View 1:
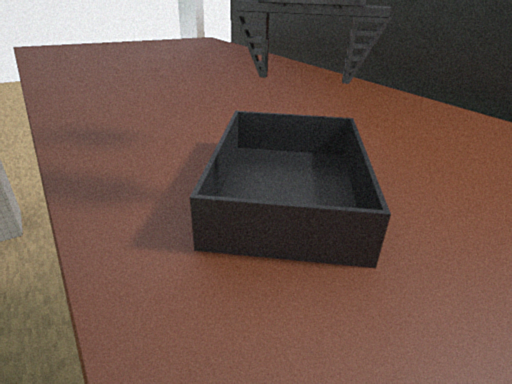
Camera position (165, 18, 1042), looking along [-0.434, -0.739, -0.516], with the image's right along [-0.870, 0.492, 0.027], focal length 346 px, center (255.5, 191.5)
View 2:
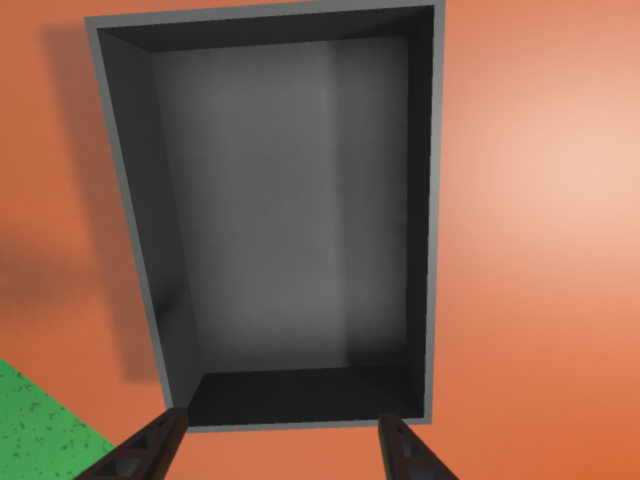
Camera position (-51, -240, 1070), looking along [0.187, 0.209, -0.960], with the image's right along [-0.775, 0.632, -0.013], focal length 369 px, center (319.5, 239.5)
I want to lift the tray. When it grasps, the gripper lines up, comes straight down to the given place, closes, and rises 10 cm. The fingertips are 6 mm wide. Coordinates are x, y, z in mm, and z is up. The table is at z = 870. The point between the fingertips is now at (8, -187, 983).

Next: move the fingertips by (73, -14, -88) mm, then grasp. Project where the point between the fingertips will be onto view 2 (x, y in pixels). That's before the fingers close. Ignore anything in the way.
(182, 351)

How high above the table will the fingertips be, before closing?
25 mm

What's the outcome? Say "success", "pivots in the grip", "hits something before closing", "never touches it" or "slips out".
success

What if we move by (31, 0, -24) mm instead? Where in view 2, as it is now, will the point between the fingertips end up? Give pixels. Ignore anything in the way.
(225, 414)

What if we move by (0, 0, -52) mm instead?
(296, 326)

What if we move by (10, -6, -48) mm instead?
(267, 335)

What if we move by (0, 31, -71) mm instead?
(341, 351)
